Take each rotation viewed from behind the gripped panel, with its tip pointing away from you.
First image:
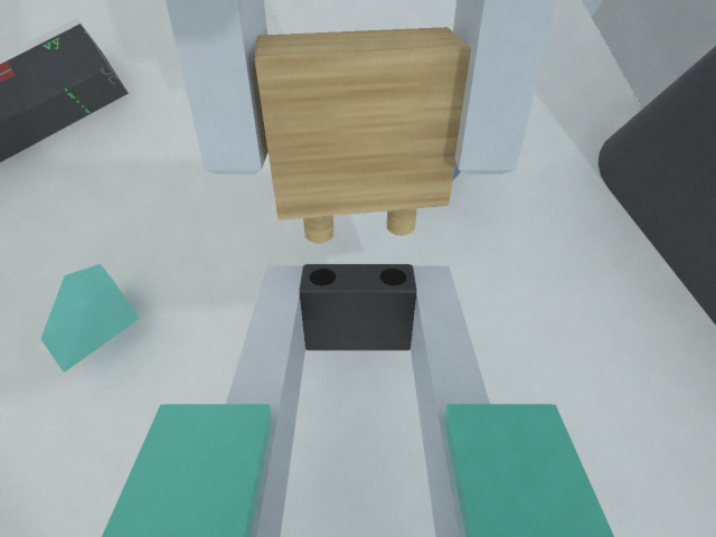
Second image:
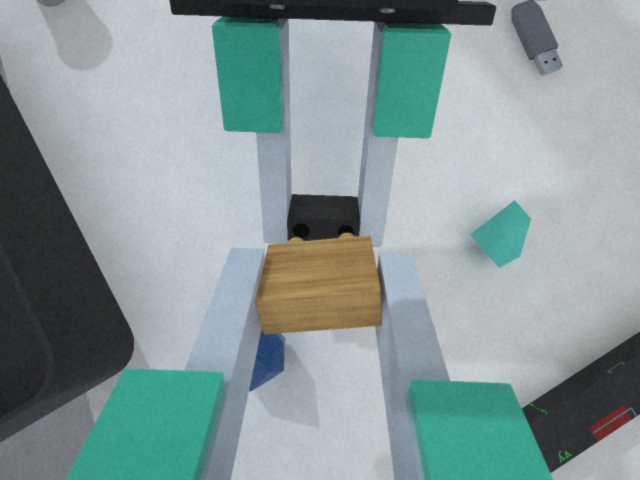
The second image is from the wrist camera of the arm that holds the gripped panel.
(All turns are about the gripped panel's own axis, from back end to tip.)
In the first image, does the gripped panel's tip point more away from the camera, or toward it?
Away
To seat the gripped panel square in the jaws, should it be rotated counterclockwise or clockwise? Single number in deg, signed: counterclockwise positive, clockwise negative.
-8
